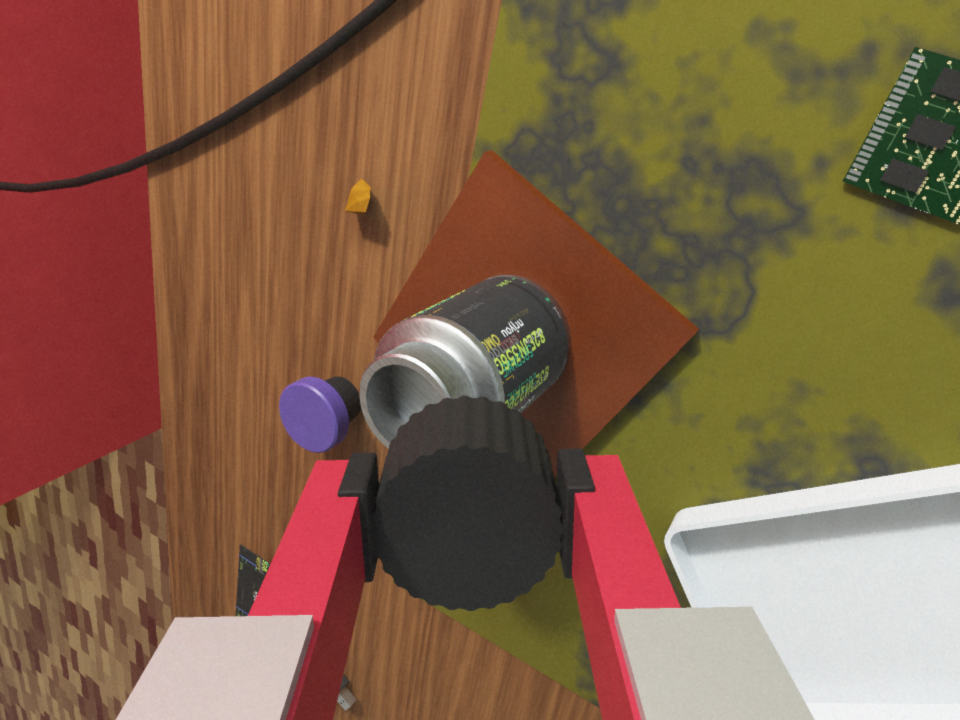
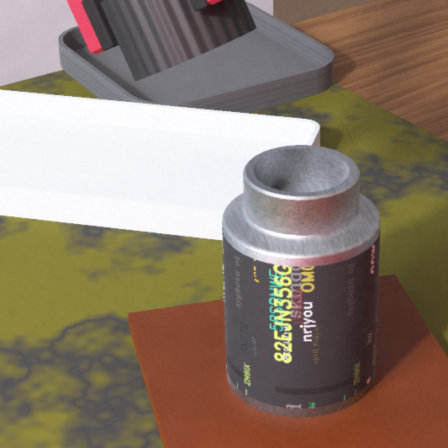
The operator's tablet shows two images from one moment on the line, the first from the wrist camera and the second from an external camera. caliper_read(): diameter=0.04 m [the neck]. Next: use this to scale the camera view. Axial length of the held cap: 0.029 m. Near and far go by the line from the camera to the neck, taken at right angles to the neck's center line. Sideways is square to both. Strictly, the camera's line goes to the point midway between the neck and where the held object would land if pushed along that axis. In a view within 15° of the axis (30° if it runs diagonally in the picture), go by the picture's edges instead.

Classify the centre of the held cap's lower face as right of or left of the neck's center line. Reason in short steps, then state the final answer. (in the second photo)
Leading end at x=196, y=54, neck at x=301, y=169
Gap along the axis ≈ 32.0 mm
Pushed straight on, it lands at x=199, y=138
Its miss has a component of 101.5 px left
Scale that way ≈ 2.87 px/mm
Offset = 101.5 / 2.87 = 35.4 mm
Answer: left

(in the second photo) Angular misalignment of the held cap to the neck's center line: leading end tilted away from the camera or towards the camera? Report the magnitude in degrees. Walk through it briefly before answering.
If it were straight, the held cap would be seen about 68° from end-on
It's seen about 88° from end-on
Its back end leans 88 - 68 = 20° away from the camera, so its leading end points towards the camera
Answer: 20° towards

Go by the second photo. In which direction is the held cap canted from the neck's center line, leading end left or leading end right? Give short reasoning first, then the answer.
Leading end at x=196, y=54
10 mm back along its center line: x=184, y=27
If it were straight, that would be at x=194, y=27
The difference has a component of 11.2 px left
At about 2.93 px/mm, that's 11.2 / 2.93 = 3.8 mm
Its back end leans asin(3.8 / 10) = 22° that way, so its leading end points right
Answer: right

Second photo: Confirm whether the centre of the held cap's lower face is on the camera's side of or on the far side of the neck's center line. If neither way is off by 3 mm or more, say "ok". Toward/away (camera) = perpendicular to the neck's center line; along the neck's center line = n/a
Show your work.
The second photo: leading end at x=196, y=54, neck at x=301, y=169
The first photo: leading end at x=468, y=471, neck at x=404, y=409
Let g be the gap along the axis, d the offset away from the second photo's camera, and s the offset to the right in the second photo
s ≈ -35.4 mm
In the second photo it looks 39.6 mm out along the axis: 0.89 g + 0.46 d + 0.02 s = 39.6
In the first photo it looks 24.1 mm across the axis (down is positive): 1.0 d + 0.05 s = 24.1
Solving: g = 31.9 mm, d = 25.9 mm
Answer: far side
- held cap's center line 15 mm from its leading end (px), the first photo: x=467, y=501
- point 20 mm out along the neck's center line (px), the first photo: x=368, y=433
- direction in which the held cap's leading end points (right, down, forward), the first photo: [-0.01, -0.35, 0.94]
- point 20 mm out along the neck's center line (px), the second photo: x=301, y=116
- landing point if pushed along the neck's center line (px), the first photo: x=518, y=424
